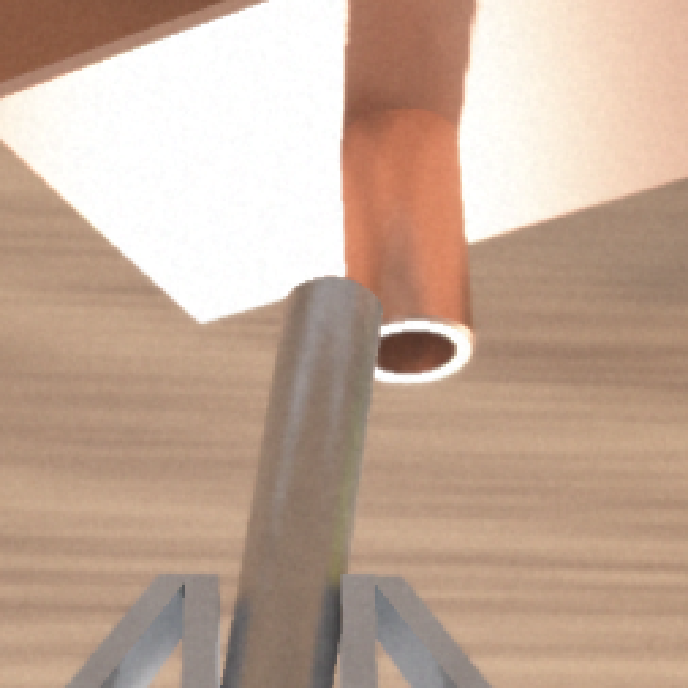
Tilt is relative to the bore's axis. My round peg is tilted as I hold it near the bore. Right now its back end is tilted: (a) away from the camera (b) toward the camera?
b
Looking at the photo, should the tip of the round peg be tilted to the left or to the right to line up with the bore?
To the left.
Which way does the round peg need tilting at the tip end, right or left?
Left
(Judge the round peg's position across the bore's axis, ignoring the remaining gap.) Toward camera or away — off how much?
16 mm toward the camera.
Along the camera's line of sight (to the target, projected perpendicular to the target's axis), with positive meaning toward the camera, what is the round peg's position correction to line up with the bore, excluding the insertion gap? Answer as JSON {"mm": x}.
{"mm": -16}
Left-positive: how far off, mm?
5 mm
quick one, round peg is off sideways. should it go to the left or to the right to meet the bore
to the right
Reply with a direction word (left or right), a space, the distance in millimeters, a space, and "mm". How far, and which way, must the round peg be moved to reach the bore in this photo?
right 5 mm
